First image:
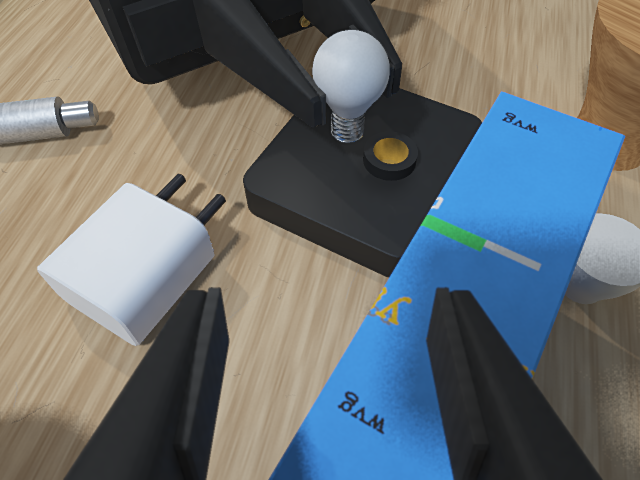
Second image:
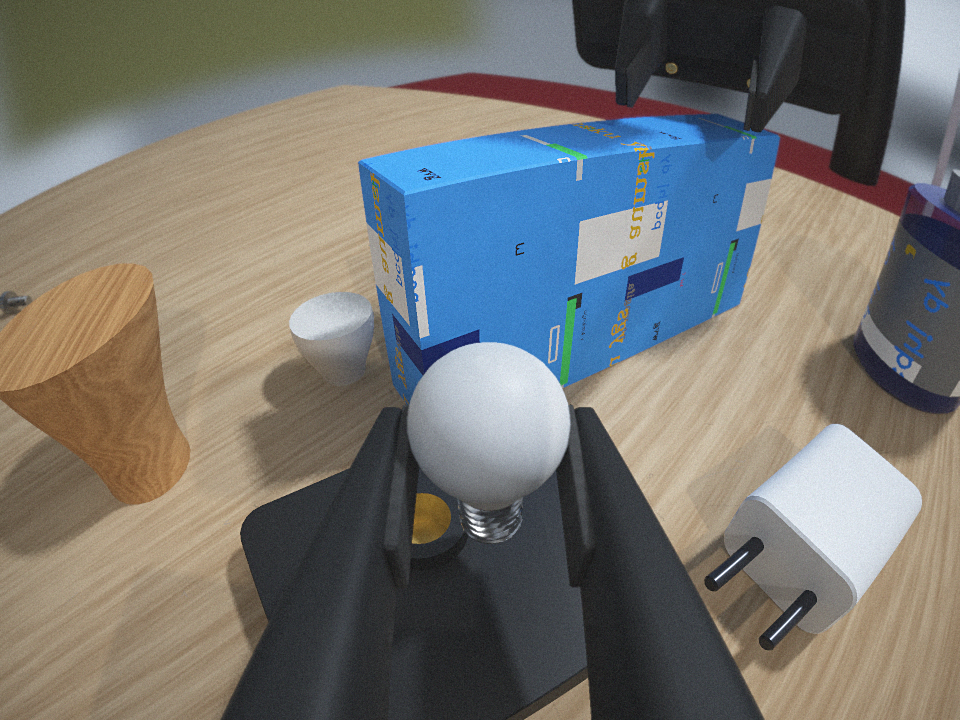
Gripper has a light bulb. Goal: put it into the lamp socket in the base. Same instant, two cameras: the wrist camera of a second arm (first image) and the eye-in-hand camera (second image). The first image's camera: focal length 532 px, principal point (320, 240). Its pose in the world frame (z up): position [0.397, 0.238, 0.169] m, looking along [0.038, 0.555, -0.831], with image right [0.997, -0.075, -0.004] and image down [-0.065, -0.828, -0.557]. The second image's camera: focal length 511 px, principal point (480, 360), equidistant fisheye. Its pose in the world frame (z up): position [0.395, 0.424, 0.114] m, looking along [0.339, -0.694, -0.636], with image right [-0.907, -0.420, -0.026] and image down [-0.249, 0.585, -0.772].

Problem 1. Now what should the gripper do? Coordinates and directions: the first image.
Shift the light bulb 17 mm right and 3 mm farther from the camera. Then push it straight in.
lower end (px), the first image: (347, 131)
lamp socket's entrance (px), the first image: (391, 150)
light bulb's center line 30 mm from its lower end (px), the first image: (351, 62)
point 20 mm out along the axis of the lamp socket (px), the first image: (397, 110)
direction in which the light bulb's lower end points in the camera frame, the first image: [0.00, 0.56, 0.83]
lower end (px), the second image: (490, 519)
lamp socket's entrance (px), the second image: (420, 517)
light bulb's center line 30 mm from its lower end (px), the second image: (488, 407)
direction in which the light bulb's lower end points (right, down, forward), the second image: [0.03, 0.77, 0.64]
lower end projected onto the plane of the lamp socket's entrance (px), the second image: (491, 546)
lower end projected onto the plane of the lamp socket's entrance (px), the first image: (346, 152)
